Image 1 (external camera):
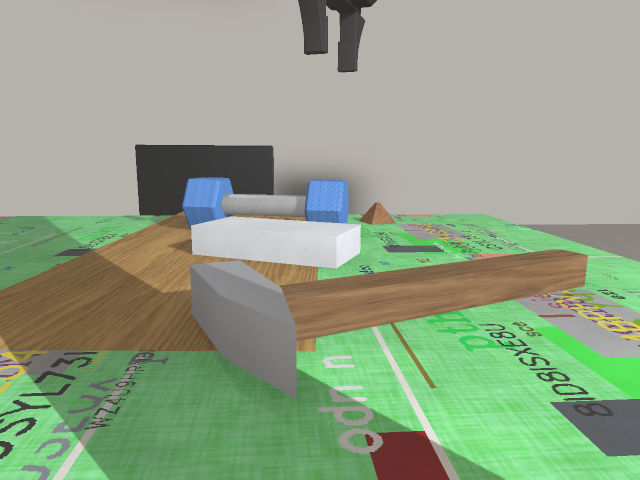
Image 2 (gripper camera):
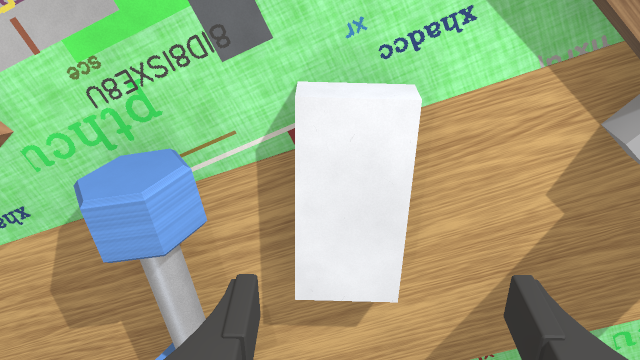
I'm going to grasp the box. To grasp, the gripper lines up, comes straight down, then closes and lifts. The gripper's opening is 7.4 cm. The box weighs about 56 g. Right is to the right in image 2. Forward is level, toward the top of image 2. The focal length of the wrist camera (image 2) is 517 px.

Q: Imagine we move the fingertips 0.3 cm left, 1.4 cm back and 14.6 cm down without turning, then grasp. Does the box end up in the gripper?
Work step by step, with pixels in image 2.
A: Open fingertips: (285, 141) and (417, 141)
Their height above the table: 1.3 cm
Way in: clear.
The fingers overlap it by 1.3 cm from their tips.
Width at the pads: 6.4 cm
Once gripped, the pads press on it head-on.
Weight: about 56 g
Center of mass: (351, 199), 3.7 cm horizontally from the middle of where it's gripped
The pads can hold that.
Answer: Yes

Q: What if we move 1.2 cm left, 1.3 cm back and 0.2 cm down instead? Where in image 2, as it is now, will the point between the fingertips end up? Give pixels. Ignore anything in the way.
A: (340, 323)

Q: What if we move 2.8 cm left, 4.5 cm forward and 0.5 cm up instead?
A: (283, 170)
